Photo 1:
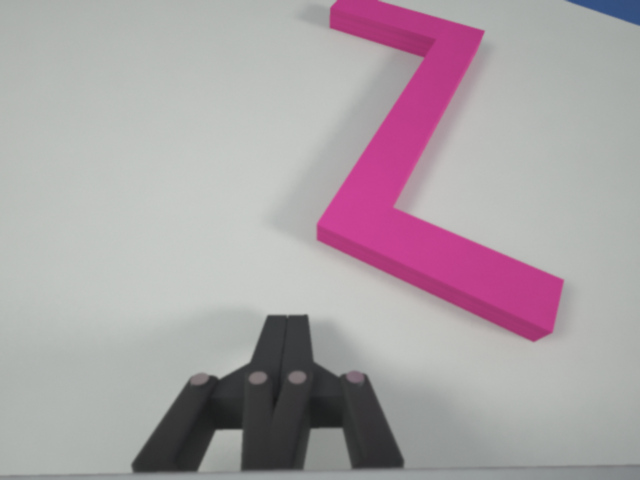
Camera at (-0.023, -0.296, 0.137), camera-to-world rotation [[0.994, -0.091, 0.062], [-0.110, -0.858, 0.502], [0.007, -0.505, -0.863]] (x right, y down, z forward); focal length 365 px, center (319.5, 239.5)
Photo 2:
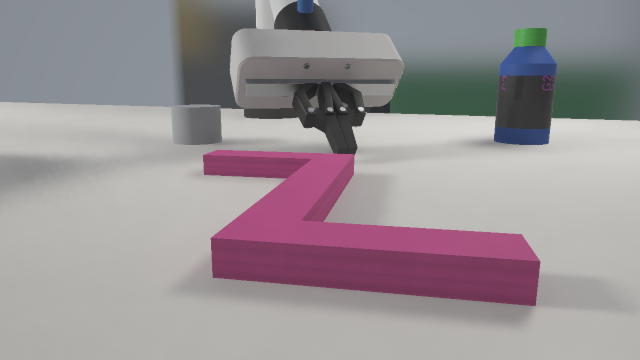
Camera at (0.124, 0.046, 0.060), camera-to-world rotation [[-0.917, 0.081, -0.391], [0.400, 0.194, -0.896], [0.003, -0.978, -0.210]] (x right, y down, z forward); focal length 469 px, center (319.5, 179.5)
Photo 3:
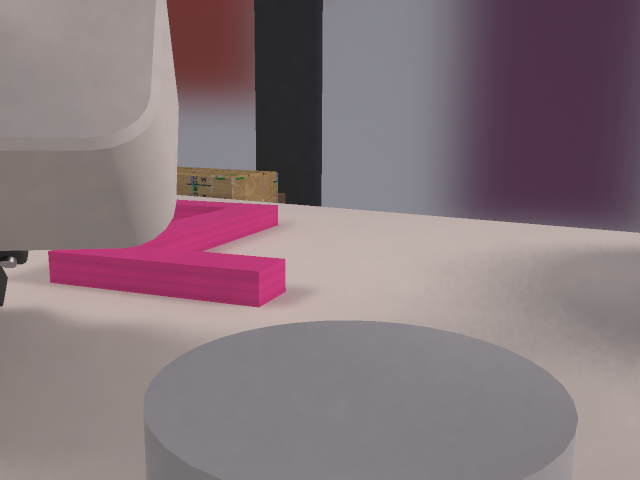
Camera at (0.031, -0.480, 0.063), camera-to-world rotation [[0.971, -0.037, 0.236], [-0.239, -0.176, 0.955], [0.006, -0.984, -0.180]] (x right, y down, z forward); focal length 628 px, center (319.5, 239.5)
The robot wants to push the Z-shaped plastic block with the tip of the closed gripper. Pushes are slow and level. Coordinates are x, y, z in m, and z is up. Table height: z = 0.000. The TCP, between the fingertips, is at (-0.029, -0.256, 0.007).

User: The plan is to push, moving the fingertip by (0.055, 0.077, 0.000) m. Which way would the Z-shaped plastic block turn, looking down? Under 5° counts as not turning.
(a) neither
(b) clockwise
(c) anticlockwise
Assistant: a

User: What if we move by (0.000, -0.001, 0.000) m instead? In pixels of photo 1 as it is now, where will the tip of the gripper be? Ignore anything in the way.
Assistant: (288, 329)

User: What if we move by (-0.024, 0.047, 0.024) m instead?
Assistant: (209, 189)
